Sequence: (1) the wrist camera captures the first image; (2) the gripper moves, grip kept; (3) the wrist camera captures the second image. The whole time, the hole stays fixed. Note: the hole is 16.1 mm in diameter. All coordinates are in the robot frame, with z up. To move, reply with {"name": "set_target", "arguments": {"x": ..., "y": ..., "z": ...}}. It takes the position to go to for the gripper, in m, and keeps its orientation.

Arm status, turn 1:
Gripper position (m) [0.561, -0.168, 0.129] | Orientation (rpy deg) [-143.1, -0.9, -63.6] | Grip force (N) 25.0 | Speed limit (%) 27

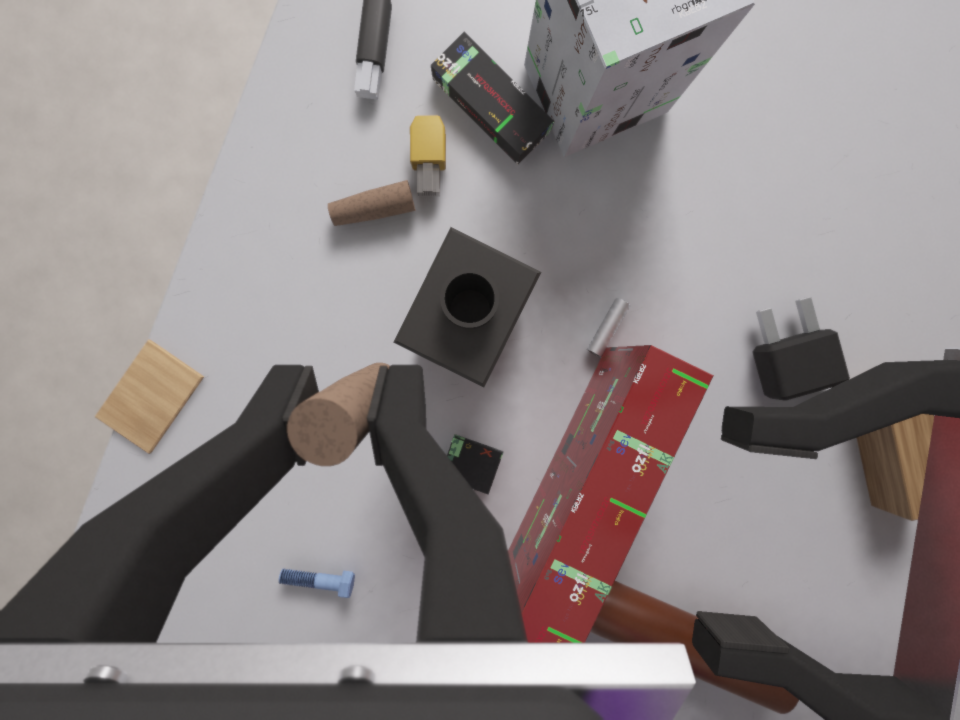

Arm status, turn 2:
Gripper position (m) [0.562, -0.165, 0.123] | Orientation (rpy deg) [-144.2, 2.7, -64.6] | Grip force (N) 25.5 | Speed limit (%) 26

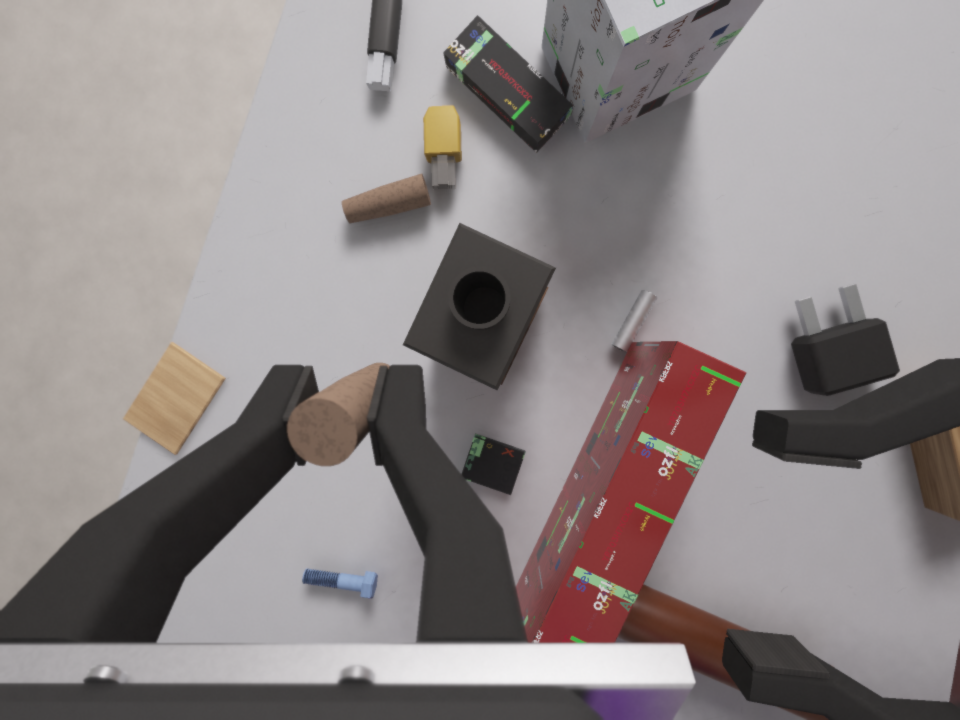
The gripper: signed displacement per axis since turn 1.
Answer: [0.001, 0.003, -0.006]
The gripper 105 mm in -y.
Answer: {"name": "set_target", "arguments": {"x": 0.562, "y": -0.270, "z": 0.123}}
